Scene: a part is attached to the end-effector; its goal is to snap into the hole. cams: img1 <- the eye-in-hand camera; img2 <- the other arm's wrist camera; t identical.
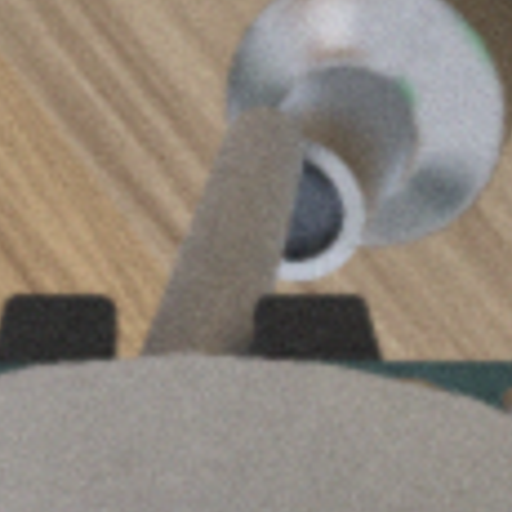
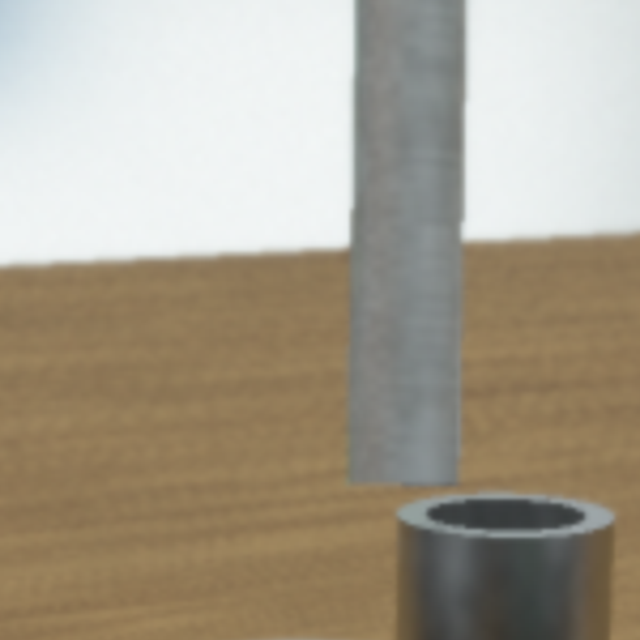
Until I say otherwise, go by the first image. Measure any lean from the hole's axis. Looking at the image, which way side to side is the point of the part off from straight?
Left
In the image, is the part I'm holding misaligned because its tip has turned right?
No
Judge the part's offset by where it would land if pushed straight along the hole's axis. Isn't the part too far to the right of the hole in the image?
No
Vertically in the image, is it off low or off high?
High
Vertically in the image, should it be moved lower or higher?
Lower
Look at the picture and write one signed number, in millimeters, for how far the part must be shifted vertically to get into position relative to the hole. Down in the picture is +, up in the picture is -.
+9 mm
